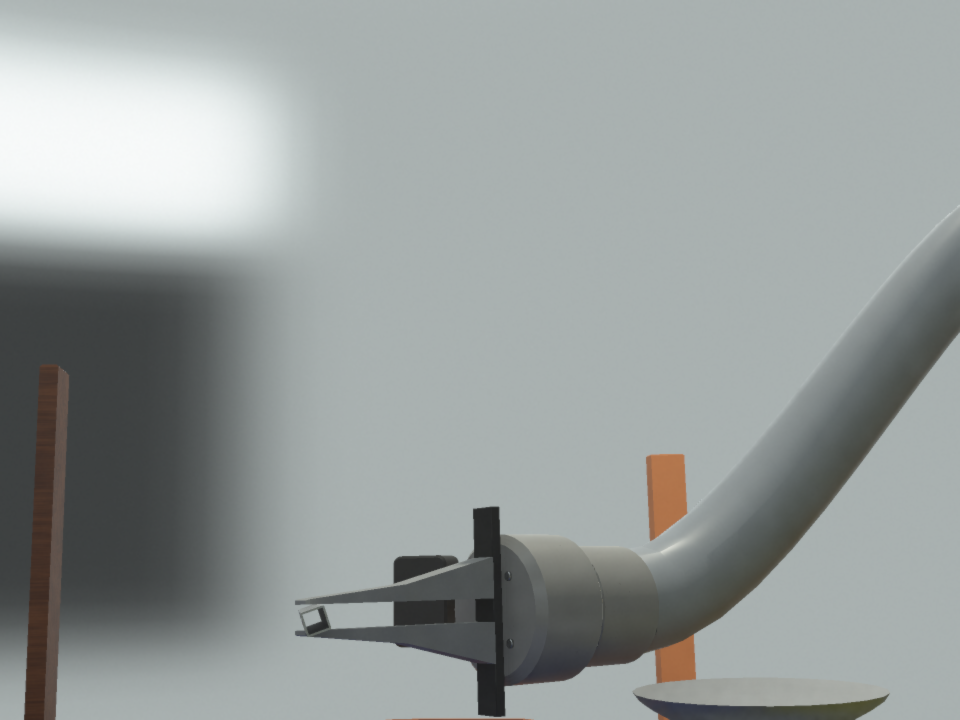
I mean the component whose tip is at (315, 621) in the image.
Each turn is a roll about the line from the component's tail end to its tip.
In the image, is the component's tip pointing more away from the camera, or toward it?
Toward
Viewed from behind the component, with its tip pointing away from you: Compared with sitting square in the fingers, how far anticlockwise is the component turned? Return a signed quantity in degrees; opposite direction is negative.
-18
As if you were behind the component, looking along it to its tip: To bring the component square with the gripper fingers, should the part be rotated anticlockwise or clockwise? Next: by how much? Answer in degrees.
Anticlockwise, 18°
